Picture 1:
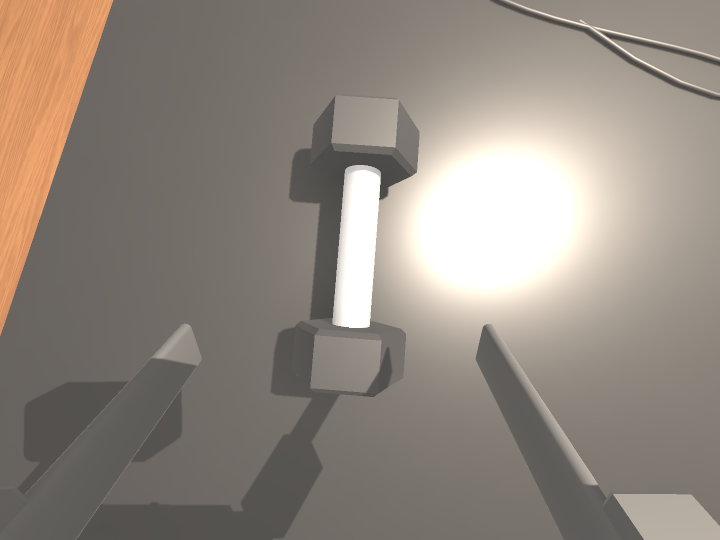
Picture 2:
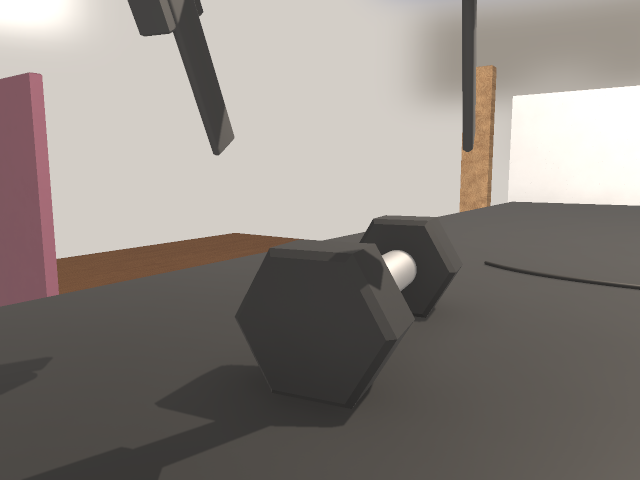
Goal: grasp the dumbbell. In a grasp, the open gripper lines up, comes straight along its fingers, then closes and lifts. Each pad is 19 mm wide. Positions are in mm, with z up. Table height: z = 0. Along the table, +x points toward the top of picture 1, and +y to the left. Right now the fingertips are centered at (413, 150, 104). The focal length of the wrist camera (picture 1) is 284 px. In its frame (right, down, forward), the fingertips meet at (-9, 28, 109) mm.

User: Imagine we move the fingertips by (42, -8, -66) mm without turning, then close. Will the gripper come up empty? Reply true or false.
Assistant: true

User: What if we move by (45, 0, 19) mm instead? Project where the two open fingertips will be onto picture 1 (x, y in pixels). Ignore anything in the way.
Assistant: (168, 213) and (498, 212)

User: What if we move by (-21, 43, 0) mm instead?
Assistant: (85, 396) and (365, 397)

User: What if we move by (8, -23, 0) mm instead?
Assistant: (256, 321) and (536, 321)

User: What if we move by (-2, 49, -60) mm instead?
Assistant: (174, 326) and (354, 326)

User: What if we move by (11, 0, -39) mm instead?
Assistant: (241, 307) and (447, 307)

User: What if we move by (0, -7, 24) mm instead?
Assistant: (173, 356) and (533, 357)

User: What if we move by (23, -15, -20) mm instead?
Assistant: (257, 282) and (491, 282)

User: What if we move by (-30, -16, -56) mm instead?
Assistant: (279, 376) and (467, 376)
